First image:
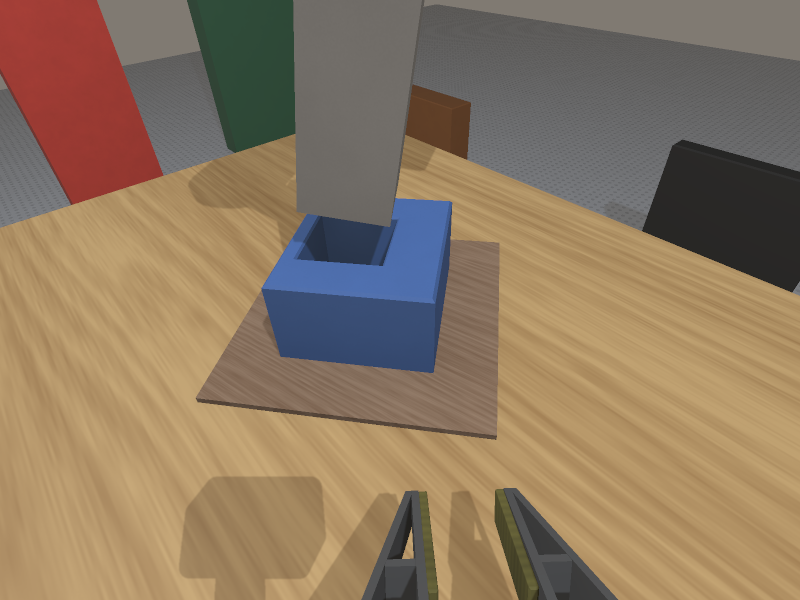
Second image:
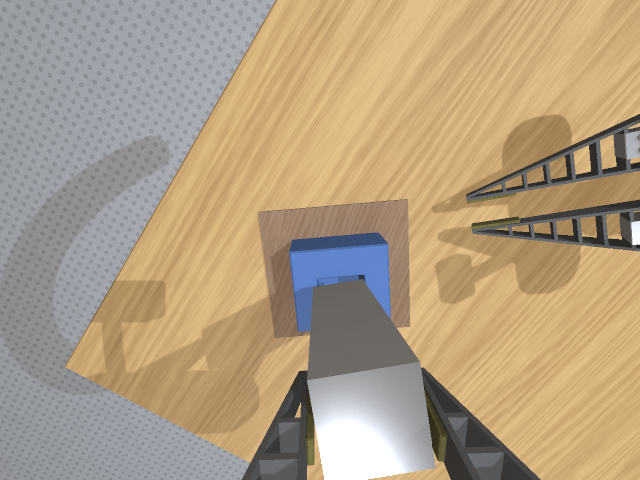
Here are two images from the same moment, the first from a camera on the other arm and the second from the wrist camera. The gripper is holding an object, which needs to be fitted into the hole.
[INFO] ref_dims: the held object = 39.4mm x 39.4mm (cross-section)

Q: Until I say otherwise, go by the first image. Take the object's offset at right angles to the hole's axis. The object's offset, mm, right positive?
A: 2.8 mm
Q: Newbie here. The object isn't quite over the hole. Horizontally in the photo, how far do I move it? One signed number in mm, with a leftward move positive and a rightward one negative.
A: +2.8 mm
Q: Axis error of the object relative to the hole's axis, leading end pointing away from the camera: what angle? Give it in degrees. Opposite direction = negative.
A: 3
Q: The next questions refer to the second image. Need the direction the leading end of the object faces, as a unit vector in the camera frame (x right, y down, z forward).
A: [-0.01, -0.08, 1.00]
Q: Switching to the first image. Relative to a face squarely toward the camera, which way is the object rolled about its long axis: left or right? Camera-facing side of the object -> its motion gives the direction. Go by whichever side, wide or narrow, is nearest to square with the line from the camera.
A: Left
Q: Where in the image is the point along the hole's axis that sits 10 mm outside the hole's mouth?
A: [347, 218]
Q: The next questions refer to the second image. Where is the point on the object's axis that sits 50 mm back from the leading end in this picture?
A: [347, 329]
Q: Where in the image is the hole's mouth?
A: [342, 298]
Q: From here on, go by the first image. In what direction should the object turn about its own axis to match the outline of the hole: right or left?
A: Left
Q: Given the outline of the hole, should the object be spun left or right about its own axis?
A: Left
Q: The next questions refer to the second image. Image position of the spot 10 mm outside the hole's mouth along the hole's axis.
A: [343, 304]
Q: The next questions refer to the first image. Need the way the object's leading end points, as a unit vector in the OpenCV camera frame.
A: [-0.13, 0.73, 0.67]
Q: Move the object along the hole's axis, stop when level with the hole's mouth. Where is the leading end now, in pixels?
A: [355, 234]
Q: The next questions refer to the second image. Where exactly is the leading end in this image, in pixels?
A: [341, 307]
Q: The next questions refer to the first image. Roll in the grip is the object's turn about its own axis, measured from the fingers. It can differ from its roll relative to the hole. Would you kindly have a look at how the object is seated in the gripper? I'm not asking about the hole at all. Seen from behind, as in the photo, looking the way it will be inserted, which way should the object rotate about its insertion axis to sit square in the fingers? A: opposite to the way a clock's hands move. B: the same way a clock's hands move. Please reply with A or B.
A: B
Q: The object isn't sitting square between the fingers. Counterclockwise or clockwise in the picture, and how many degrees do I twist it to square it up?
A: Clockwise, 8°
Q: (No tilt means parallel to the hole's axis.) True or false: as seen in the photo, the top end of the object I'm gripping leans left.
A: False
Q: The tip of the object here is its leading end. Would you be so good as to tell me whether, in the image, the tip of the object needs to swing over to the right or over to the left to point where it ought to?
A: It needs to swing 9° over to the right.
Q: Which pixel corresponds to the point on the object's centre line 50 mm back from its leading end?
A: [359, 79]
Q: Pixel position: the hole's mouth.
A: [349, 236]
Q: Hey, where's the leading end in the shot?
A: [351, 196]
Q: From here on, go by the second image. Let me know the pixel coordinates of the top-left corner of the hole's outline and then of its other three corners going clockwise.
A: [317, 279], [364, 275], [366, 318], [321, 321]
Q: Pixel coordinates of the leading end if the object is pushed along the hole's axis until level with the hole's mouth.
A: [339, 296]
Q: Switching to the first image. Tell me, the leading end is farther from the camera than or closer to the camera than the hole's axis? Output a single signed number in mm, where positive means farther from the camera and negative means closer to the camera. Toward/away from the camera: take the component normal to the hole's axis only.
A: 1.2
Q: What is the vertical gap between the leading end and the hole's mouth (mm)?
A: 20.5 mm
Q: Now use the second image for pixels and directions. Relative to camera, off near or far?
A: Near
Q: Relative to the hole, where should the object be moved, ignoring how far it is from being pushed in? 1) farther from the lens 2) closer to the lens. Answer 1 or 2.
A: 1
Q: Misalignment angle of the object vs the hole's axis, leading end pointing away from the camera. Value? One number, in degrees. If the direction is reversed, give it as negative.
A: 9
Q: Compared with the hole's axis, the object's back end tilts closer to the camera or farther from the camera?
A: Closer
